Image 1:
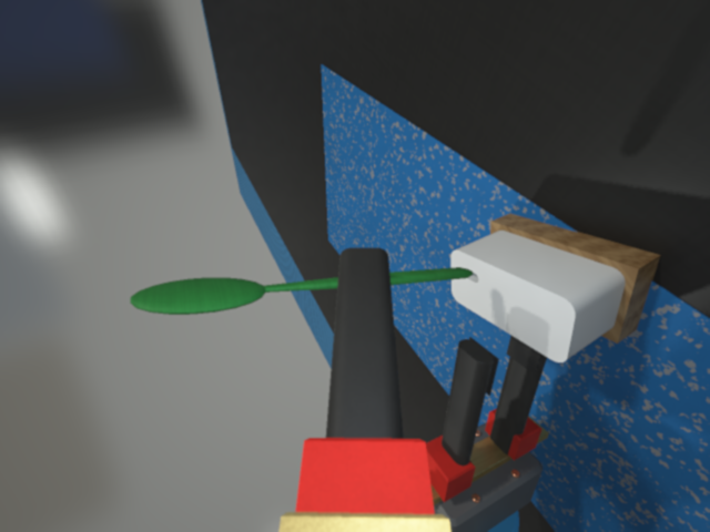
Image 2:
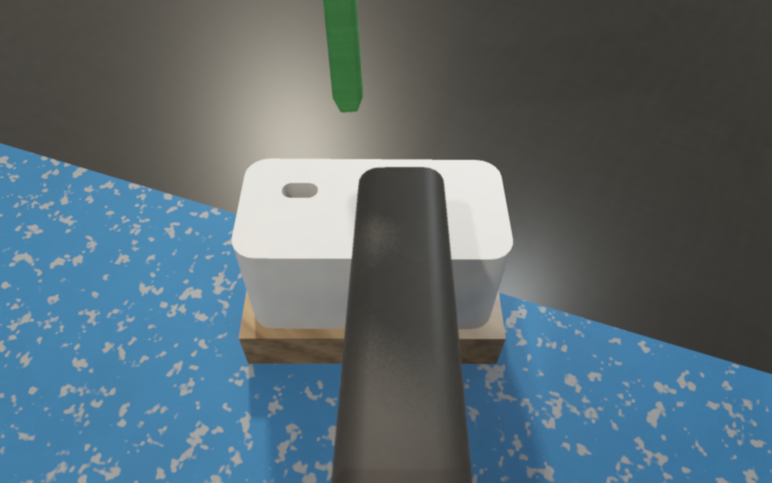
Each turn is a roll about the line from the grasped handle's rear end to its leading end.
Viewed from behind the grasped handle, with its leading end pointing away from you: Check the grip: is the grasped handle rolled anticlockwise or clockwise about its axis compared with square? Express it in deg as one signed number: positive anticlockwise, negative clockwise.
20
